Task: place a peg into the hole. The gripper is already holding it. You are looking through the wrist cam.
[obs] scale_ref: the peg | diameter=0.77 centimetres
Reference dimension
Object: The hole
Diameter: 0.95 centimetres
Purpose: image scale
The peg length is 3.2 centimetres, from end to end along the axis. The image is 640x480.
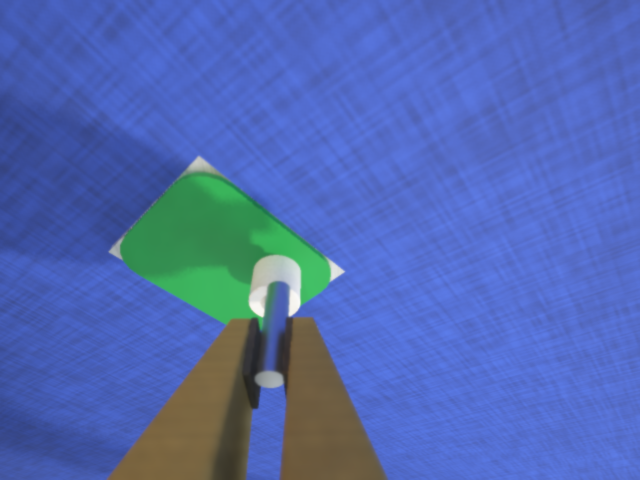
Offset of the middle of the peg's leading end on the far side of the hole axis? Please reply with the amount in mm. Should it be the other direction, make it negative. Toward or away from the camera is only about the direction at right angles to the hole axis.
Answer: -7.1
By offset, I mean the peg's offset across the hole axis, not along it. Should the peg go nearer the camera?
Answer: No
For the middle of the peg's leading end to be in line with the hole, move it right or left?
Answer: left
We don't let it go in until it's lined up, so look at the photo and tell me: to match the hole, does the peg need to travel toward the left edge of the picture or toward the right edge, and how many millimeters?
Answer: Toward the left edge, 1.1 mm
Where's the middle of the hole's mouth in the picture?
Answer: (274, 303)
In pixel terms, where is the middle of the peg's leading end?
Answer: (278, 289)
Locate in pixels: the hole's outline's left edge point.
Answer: (260, 302)
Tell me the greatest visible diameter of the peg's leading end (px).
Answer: 24 px
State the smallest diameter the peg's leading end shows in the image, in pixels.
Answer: 17 px
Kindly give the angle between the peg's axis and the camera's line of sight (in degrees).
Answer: 45°
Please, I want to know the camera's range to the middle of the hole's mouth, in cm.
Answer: 13.2 cm
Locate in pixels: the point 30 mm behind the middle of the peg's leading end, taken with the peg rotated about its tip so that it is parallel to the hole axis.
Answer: (271, 372)
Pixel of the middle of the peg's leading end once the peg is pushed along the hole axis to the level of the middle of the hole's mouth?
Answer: (278, 289)
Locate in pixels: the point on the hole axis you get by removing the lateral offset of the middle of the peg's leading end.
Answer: (274, 303)
